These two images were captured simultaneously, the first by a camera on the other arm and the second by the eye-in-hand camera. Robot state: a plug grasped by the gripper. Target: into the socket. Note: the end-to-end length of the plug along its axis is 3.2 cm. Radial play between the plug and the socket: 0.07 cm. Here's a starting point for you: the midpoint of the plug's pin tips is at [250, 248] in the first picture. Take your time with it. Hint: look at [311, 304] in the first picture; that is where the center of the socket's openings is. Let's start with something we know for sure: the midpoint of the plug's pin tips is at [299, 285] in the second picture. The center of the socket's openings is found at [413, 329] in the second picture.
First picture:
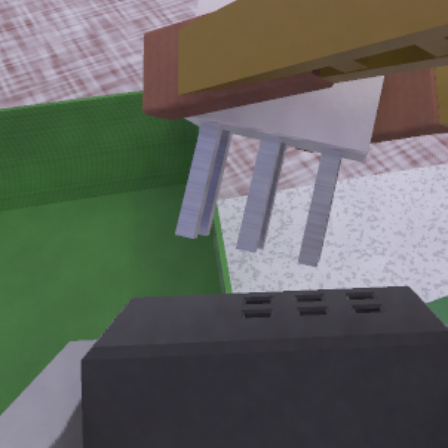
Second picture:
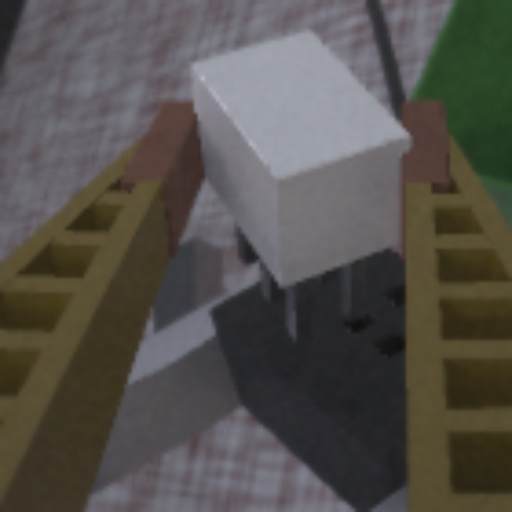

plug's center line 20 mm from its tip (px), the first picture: [283, 102]
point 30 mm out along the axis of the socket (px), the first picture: [304, 103]
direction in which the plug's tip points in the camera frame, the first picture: [-0.22, 0.97, -0.10]
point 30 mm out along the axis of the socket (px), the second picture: [374, 148]
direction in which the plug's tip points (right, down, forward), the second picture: [-0.04, 0.80, 0.60]
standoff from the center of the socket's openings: 10 mm
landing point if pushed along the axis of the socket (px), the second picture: [315, 342]
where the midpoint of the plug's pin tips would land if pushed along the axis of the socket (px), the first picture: [253, 327]
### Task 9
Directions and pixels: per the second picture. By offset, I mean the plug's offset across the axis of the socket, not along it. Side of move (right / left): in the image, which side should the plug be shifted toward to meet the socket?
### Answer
Right
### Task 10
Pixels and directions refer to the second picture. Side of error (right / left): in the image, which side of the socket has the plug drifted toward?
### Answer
Left
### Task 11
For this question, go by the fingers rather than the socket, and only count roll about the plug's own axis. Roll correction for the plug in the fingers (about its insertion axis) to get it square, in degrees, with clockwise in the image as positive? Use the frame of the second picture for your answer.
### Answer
31.0°
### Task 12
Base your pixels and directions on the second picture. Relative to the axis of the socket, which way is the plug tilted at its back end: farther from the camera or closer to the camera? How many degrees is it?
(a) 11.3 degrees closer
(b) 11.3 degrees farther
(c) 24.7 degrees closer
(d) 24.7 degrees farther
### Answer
a
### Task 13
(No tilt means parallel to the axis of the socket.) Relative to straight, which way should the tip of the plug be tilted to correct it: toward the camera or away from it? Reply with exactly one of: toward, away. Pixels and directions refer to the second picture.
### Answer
toward
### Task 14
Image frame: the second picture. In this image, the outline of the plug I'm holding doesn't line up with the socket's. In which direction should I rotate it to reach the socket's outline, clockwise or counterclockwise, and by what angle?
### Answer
Counterclockwise, 7.2°.
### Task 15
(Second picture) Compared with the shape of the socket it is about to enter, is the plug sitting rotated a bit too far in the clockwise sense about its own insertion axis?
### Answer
Yes
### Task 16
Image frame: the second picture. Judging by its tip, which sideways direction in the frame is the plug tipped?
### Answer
Left
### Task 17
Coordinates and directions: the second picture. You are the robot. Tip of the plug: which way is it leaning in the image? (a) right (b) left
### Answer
b
